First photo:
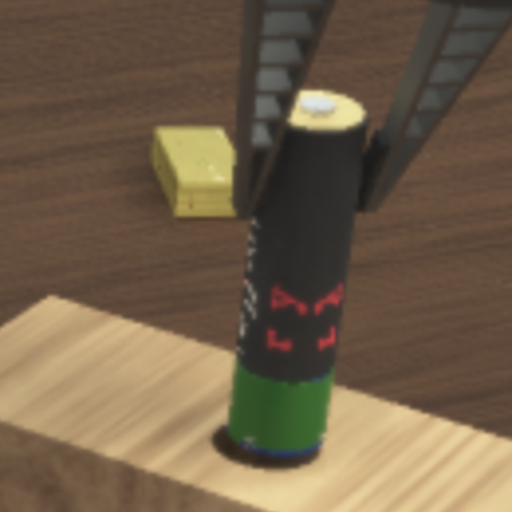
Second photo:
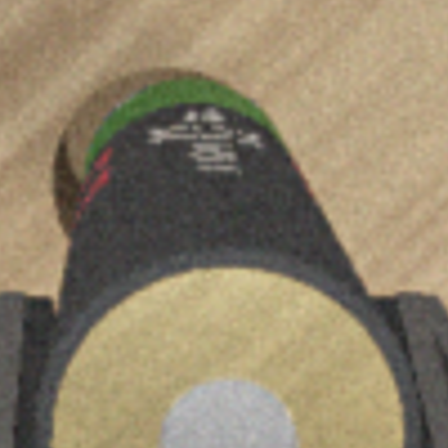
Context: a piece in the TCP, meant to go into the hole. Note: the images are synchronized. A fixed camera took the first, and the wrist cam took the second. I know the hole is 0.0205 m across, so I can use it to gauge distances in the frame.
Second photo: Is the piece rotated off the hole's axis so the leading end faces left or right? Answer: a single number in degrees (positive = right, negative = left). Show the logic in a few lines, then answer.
Leading end at [187, 181]
50 mm back along its center line: [213, 346]
If it were straight, that would be at [225, 317]
The difference has a component of 12.2 px left
At about 17.77 px/mm, that's 12.2 / 17.77 = 0.7 mm
Its back end leans asin(0.7 / 50) = 1° that way, so its leading end points right
Final answer: 1

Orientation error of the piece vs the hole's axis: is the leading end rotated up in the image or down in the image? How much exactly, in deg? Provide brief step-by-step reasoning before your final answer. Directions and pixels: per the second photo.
Leading end at [187, 181]
50 mm back along its center line: [213, 346]
If it were straight, that would be at [225, 317]
The difference has a component of 28.8 px down in the image
At about 17.33 px/mm, that's 28.8 / 17.33 = 1.7 mm
Its back end leans asin(1.7 / 50) = 2° that way, so its leading end points up in the image
Final answer: 2 deg up

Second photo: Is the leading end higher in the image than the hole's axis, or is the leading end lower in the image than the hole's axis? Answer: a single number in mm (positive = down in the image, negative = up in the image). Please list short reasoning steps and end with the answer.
Leading end at [187, 181], hole at [166, 181]
Gap along the axis ≈ 1.9 mm
Pushed straight in, it lands at [186, 177]
Its miss has a component of 4.1 px up in the image
Scale that way ≈ 11.11 px/mm
Offset = 4.1 / 11.11 = 0.4 mm
Final answer: -0.4

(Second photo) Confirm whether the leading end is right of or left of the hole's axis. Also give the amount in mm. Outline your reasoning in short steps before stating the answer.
Leading end at [187, 181], hole at [166, 181]
Gap along the axis ≈ 1.9 mm
Pushed straight in, it lands at [186, 177]
Its miss has a component of 20.4 px right
Scale that way ≈ 11.24 px/mm
Offset = 20.4 / 11.24 = 1.8 mm
Final answer: 1.8 mm right
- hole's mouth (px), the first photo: [266, 444]
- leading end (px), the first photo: [275, 433]
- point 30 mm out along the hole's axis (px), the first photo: [284, 297]
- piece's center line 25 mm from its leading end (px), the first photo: [291, 313]
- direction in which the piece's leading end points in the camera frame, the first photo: [-0.05, 0.84, 0.54]
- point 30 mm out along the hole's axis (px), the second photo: [178, 247]
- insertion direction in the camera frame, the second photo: [0.00, -0.13, 0.99]
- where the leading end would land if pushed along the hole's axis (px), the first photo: [274, 442]
